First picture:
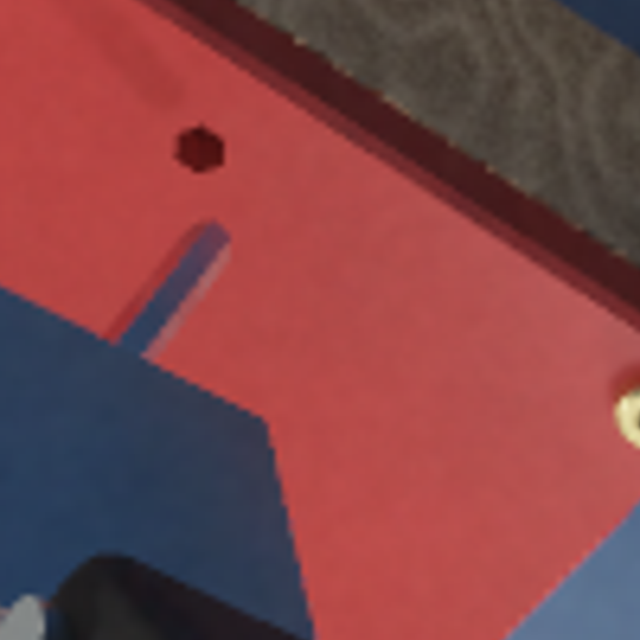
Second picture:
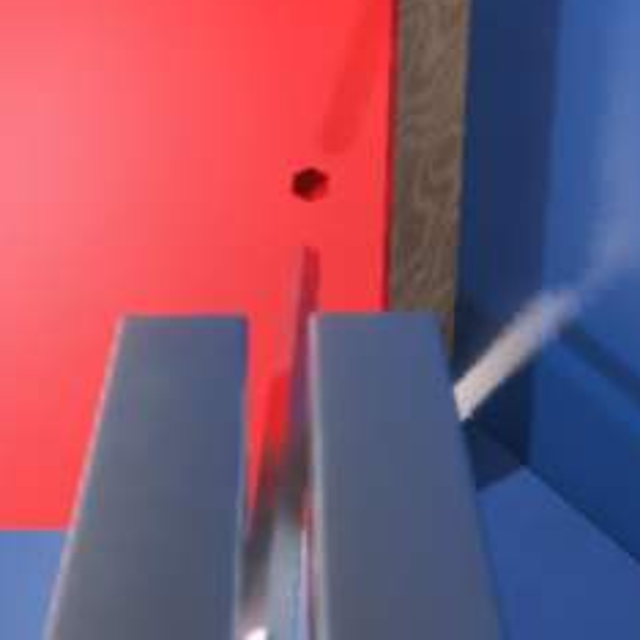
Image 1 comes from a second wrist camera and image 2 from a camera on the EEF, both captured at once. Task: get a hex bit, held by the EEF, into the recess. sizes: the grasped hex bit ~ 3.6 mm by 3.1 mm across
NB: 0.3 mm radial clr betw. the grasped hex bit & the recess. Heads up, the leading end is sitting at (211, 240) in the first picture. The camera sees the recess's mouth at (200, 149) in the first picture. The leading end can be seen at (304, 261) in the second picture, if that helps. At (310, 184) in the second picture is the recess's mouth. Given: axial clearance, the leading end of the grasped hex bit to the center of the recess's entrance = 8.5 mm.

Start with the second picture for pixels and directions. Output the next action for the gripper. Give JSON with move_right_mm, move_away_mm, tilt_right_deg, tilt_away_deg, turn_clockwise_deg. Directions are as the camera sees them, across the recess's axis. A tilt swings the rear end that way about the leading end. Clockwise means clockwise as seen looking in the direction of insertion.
{"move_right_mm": 0.6, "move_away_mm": -2.0, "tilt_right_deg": 2, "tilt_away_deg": 20, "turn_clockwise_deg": 0}
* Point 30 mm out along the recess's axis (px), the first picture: (172, 442)
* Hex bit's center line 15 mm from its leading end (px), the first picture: (131, 344)
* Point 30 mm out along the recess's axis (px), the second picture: (310, 439)
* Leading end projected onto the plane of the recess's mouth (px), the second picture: (304, 201)
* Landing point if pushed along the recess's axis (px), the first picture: (217, 169)
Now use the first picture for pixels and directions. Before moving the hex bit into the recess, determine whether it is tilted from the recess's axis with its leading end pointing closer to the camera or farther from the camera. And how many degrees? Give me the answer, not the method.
Farther, 8.2°
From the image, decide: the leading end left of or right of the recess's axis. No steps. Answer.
Right
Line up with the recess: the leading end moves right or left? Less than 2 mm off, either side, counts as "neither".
neither
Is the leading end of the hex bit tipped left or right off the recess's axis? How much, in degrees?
Right, 18.3°
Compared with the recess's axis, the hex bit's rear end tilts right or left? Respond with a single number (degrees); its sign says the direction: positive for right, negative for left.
-18.3
